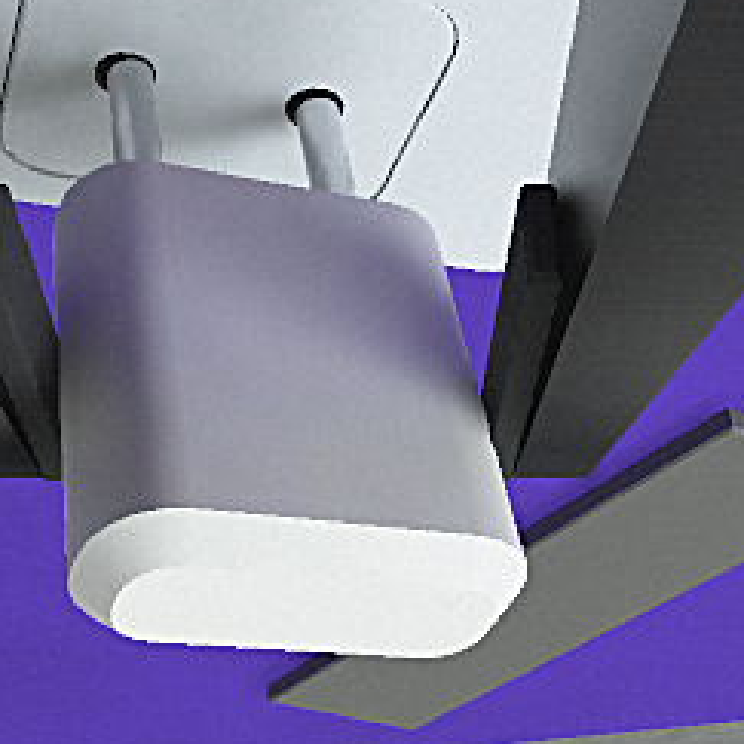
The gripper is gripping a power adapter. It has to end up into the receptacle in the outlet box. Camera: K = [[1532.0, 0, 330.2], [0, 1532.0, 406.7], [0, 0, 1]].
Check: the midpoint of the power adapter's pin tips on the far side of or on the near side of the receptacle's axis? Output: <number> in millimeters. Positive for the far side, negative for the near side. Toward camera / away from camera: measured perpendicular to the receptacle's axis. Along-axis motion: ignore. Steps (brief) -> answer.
Tip at (225,94), receptacle at (221,92)
Gap along the axis ≈ 0.7 mm
Pushed straight in, it lands at (225,88)
Its miss has a component of 3.6 px to the near side
Scale that way ≈ 7.16 px/mm
Offset = 3.6 / 7.16 = 0.5 mm
Answer: -0.5

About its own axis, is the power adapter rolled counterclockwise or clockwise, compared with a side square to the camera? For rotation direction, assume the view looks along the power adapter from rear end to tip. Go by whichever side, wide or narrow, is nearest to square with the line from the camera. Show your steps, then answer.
Across its tip, its midline runs from (108,71) to (335,115)
Square to the camera, that would run from (107,112) to (342,75)
So it's rolled about 24° clockwise
Answer: clockwise

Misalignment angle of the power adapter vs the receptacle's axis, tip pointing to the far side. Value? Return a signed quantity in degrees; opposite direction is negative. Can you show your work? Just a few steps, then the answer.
If it were straight, the power adapter would be seen about 47° from end-on
It's seen about 39° from end-on
Its rear end leans 47 - 39 = 8° to the near side, so its tip points to the far side
Answer: +8

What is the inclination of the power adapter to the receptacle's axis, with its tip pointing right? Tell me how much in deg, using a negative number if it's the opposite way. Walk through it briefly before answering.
Tip at (225,94)
50 mm back along its center line: (292,505)
If it were straight, that would be at (237,558)
The difference has a component of 54.8 px right
At about 12.75 px/mm, that's 54.8 / 12.75 = 4.3 mm
Its rear end leans asin(4.3 / 50) = 5° that way, so its tip points left
Answer: -5

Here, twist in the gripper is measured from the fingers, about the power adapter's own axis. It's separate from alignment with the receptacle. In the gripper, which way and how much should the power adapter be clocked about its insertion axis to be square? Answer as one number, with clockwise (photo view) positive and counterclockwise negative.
-20°

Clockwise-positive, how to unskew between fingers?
-20°

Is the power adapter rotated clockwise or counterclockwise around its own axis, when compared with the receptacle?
clockwise

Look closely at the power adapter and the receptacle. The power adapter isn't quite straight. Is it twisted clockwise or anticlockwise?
clockwise
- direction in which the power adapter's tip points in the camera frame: [-0.15, -0.76, 0.63]
